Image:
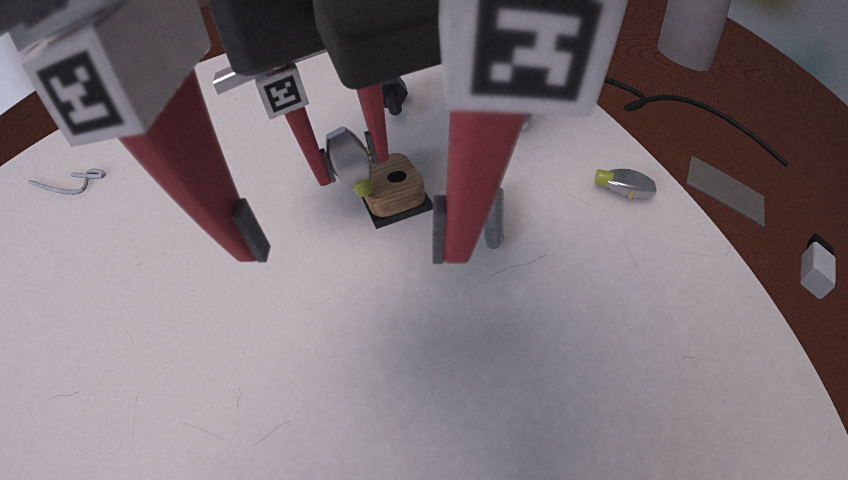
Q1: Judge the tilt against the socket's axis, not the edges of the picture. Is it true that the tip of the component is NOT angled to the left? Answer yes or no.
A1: yes

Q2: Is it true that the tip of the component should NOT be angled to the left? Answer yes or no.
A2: no

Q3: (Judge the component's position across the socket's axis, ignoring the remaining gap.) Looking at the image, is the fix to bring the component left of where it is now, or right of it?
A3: The fix is to bring it right.

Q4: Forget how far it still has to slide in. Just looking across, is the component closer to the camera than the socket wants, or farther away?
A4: closer

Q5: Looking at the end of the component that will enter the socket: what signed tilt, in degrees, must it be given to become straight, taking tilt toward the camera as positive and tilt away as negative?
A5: 4°
